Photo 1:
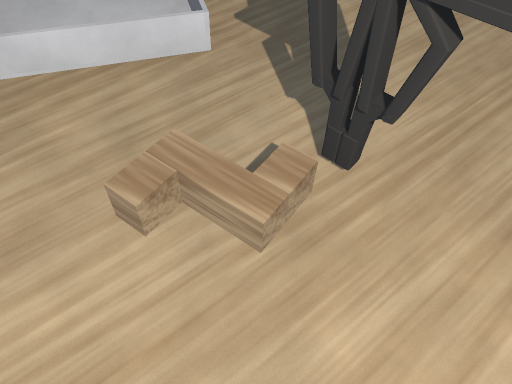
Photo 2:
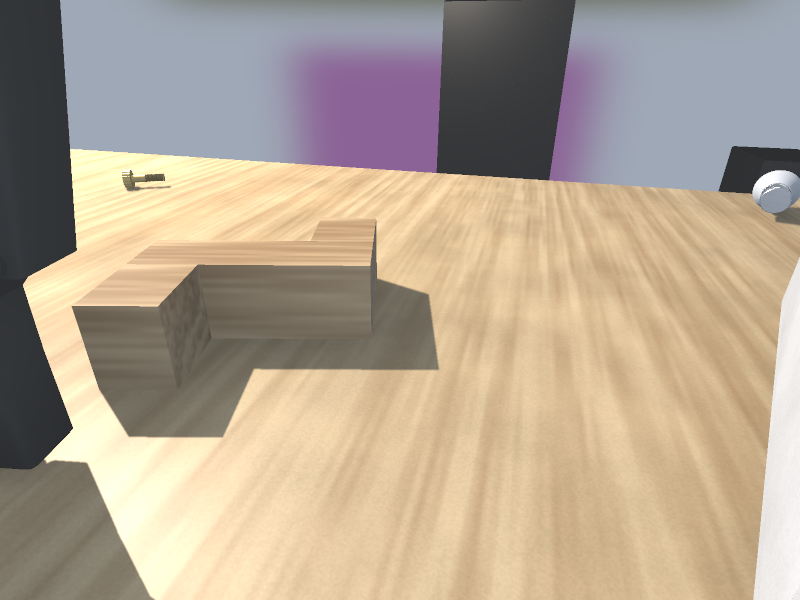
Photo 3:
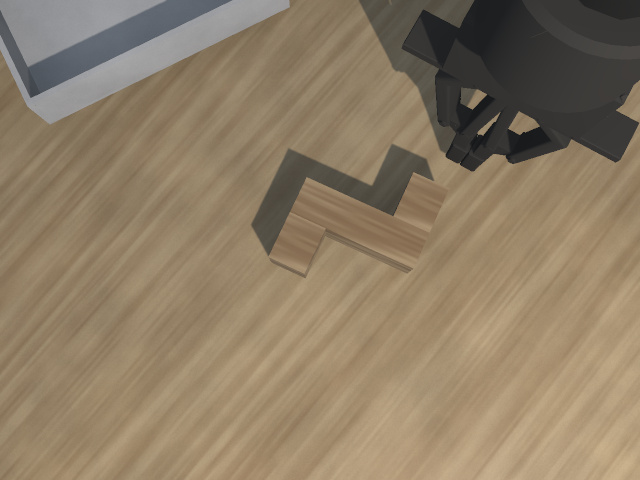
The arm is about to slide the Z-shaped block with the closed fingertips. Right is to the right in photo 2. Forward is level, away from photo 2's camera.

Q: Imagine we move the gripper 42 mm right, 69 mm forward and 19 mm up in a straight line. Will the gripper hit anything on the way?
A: Yes
